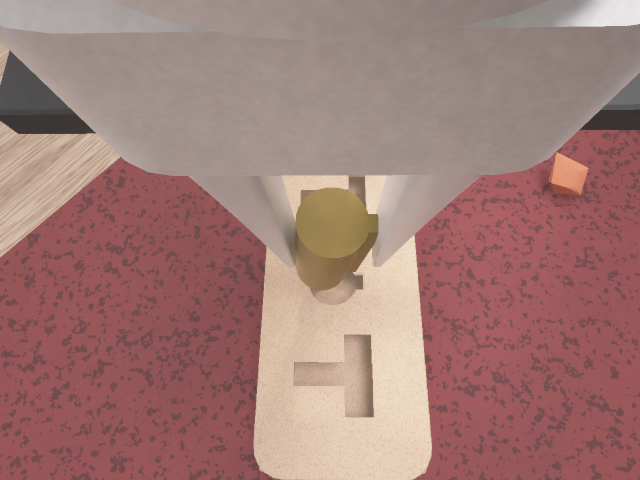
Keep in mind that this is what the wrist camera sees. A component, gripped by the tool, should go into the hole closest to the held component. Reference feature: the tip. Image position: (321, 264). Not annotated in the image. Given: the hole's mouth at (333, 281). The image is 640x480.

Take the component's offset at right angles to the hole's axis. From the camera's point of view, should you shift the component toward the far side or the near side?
The far side
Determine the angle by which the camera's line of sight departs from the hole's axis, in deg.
17
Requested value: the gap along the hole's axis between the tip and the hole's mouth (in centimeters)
4.12
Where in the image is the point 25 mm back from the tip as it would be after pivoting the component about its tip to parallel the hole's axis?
(319, 245)
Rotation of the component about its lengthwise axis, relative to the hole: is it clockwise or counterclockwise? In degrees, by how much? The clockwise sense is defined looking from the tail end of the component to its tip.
0 degrees
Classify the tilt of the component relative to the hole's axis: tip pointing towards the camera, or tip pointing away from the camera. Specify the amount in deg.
7 degrees away
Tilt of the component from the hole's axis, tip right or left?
left
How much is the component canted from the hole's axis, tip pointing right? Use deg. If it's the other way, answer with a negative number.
-5
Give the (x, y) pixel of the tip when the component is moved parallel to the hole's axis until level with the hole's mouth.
(323, 288)
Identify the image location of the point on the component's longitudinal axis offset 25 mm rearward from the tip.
(325, 251)
